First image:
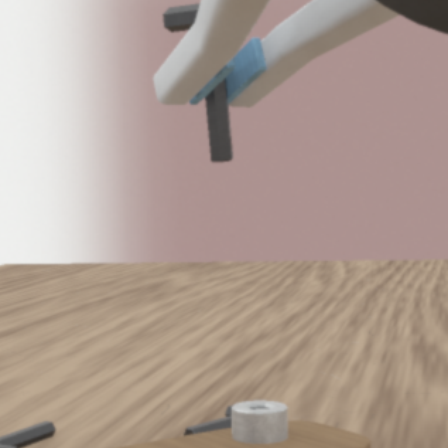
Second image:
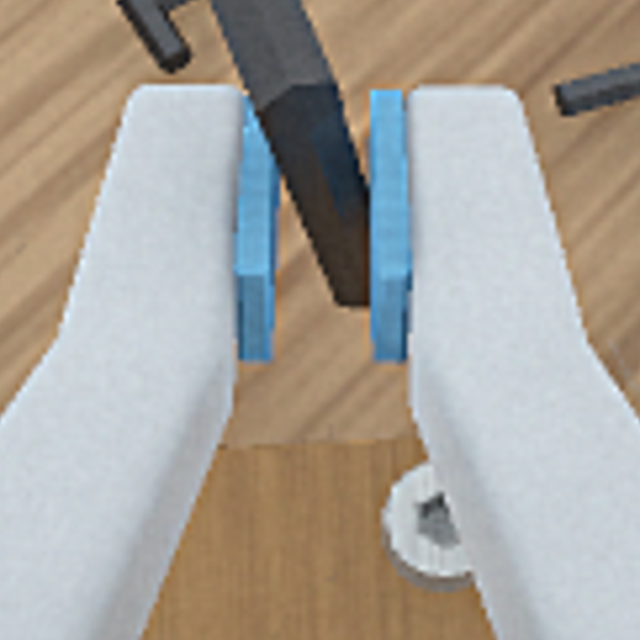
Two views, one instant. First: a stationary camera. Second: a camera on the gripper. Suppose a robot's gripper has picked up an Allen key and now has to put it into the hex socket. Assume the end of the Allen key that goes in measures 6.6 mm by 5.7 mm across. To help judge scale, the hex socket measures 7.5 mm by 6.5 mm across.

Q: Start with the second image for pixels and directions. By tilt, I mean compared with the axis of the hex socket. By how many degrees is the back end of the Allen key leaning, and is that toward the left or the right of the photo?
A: 7°, toward the left.

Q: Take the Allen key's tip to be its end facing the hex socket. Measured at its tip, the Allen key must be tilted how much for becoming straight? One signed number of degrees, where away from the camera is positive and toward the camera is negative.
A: -5°

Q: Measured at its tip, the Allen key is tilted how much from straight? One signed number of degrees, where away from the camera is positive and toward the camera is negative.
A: +5°

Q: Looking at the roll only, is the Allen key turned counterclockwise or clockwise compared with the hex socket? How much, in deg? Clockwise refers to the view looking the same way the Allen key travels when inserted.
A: Counterclockwise, 17°

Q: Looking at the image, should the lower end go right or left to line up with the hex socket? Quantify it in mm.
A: Right, 10.4 mm

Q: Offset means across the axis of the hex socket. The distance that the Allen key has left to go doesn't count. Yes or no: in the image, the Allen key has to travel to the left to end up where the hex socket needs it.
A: No

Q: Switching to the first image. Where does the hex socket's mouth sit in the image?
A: [259, 406]

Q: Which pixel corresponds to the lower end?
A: [222, 161]

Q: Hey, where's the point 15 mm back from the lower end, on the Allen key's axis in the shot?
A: [217, 105]

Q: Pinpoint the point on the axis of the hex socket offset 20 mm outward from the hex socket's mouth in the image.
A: [258, 336]

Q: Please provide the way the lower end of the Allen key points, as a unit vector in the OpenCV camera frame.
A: [0.12, 0.96, 0.24]

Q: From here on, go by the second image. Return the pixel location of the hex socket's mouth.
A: [445, 515]

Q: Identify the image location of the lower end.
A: [361, 280]

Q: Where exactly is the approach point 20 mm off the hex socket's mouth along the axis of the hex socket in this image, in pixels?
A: [453, 464]

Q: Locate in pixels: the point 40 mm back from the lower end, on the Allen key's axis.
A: [279, 58]

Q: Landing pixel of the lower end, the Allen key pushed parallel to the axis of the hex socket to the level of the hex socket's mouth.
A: [364, 514]

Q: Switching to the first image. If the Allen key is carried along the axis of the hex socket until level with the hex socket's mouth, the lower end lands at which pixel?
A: [227, 410]
